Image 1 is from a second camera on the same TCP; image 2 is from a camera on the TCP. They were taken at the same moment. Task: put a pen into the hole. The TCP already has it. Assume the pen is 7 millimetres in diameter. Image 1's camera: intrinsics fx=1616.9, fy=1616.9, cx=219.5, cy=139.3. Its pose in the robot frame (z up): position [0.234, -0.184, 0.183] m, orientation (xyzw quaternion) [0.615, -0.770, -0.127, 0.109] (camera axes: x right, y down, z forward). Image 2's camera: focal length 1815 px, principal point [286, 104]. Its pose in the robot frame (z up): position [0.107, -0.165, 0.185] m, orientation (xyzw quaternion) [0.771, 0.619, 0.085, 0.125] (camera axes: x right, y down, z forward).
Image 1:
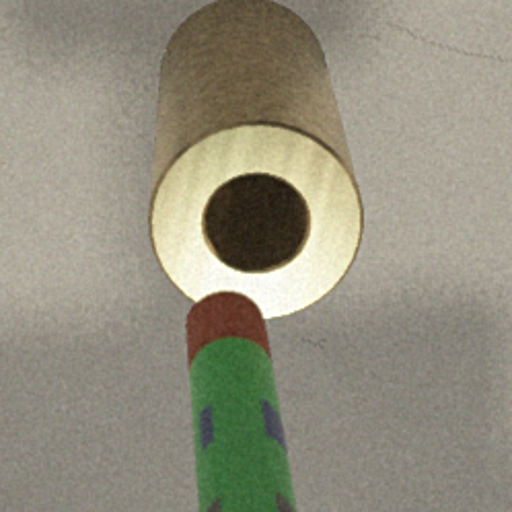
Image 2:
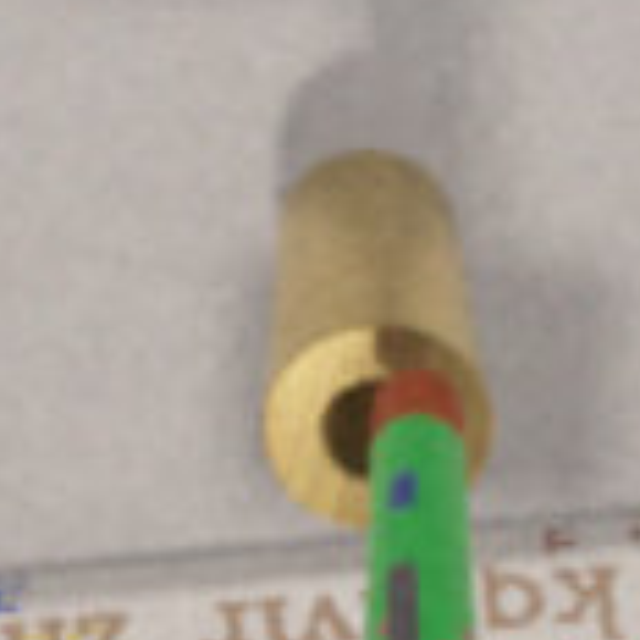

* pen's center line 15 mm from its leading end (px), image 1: [235, 408]
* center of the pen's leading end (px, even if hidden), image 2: [418, 404]
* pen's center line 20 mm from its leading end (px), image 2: [419, 524]
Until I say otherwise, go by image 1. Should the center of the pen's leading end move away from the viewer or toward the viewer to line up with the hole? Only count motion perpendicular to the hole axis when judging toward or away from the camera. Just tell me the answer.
toward
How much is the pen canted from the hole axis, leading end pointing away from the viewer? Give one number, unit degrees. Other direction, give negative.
-2
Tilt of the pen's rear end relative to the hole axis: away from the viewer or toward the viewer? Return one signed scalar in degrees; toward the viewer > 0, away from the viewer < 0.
-2
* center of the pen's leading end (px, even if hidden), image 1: [224, 320]
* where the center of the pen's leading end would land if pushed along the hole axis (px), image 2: [414, 365]
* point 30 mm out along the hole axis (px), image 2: [388, 634]
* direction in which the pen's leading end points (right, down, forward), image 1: [-0.05, -0.37, 0.93]
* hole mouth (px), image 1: [256, 224]
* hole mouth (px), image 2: [377, 431]
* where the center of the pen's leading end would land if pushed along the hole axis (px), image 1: [223, 286]
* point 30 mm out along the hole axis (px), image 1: [269, 377]
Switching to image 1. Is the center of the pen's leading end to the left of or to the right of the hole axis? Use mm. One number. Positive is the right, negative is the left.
-3.3
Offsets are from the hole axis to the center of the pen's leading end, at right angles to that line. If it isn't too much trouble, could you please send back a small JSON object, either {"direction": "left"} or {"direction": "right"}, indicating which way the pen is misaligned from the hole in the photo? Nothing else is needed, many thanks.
{"direction": "left"}
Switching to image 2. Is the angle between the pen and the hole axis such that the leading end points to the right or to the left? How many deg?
right, 2 degrees
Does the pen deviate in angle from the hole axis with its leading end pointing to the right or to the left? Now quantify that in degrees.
right, 2 degrees
